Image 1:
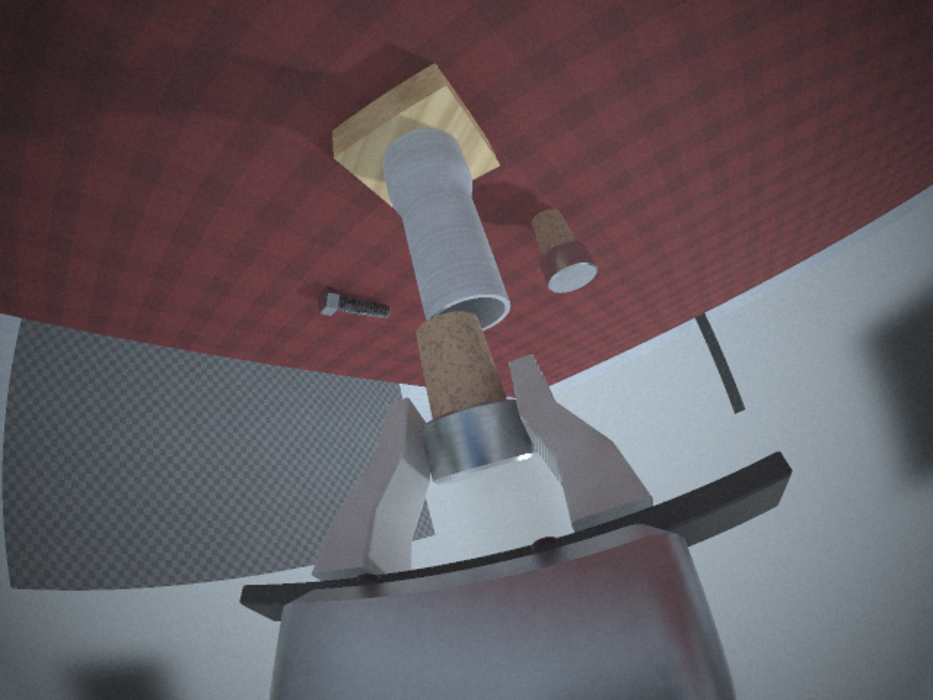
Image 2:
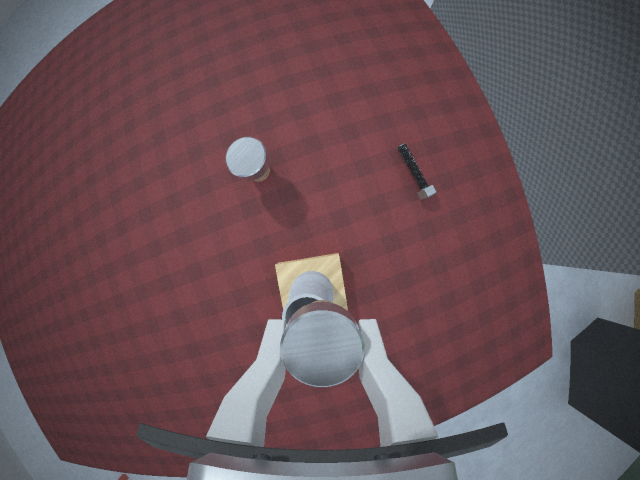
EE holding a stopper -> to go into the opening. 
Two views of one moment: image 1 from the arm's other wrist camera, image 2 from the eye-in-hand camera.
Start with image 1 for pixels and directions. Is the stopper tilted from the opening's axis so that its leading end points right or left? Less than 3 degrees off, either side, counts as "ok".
ok
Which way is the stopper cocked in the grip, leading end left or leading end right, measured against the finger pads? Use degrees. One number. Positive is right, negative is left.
0
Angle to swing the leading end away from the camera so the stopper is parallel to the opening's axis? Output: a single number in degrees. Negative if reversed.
1
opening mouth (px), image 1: (469, 317)
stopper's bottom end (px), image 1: (447, 327)
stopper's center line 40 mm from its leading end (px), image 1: (481, 451)
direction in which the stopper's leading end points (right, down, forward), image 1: [-0.26, -0.90, 0.35]
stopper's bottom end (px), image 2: (322, 318)
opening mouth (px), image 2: (307, 318)
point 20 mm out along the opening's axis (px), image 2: (305, 330)
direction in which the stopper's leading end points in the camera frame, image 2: [0.01, 0.01, 1.00]
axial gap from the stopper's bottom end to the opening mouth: 0.3 mm
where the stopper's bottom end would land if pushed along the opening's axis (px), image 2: (322, 318)
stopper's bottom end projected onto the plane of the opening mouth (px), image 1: (447, 326)
